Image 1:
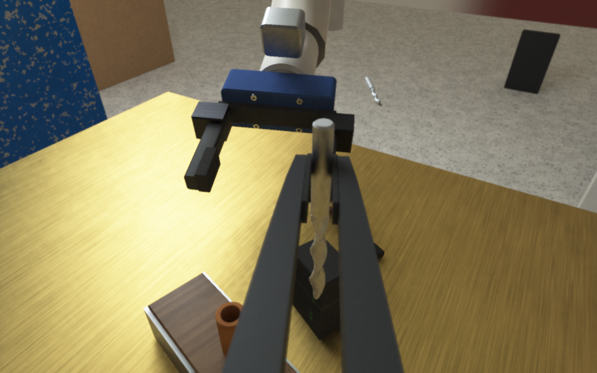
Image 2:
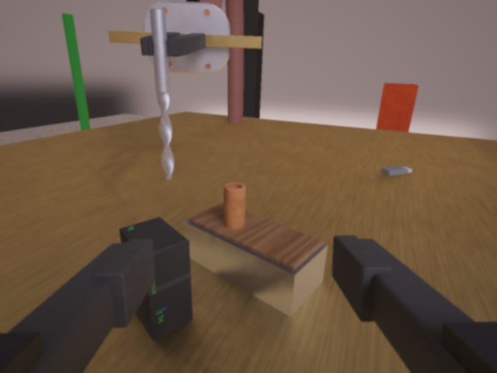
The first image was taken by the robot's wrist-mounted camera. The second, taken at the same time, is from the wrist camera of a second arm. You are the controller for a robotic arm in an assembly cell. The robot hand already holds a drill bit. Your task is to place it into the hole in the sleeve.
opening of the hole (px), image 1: (230, 313)
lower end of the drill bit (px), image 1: (316, 292)
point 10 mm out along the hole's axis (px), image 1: (228, 299)
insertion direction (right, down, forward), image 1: [0.00, 0.80, 0.59]
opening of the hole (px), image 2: (234, 185)
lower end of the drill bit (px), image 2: (168, 178)
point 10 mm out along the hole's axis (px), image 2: (235, 170)
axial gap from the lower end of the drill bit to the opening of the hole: 7.9 mm
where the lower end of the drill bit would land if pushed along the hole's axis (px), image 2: (169, 190)
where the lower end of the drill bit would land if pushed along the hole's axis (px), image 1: (316, 303)

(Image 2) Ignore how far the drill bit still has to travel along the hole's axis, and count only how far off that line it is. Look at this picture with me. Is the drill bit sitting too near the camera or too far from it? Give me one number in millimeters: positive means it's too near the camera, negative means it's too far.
+5.1 mm

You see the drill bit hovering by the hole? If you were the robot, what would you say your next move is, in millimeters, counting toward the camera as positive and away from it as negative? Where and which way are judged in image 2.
-5.1 mm

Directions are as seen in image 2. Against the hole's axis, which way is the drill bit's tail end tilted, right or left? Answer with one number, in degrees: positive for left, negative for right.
0.0
